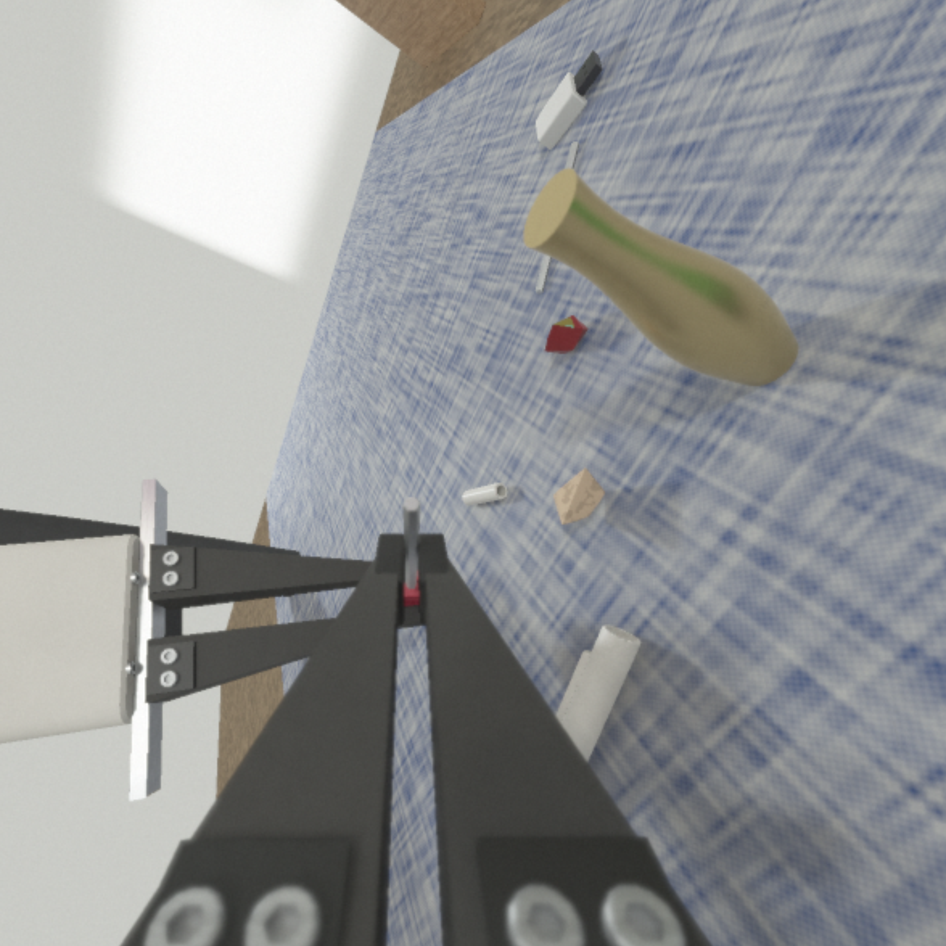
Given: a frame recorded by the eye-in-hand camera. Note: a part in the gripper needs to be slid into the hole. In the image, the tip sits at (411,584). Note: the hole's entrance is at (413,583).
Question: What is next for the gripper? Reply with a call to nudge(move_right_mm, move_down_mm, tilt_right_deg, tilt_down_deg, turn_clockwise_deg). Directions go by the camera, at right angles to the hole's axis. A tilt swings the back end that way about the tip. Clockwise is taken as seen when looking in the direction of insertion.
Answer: nudge(0.7, -2.1, 0, 2, -22)
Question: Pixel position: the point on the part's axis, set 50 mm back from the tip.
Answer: (411,539)
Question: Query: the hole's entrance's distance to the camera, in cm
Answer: 17.9 cm
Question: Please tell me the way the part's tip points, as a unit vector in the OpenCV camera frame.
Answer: [0.00, 0.36, 0.93]
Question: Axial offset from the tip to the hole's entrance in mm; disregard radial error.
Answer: Can't tell exactly from nearly end-on: roughly 3 to 22 mm. A side view would help.
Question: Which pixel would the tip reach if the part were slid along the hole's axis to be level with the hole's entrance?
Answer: (411,588)
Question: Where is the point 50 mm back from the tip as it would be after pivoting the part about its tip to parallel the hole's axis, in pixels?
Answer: (410,546)
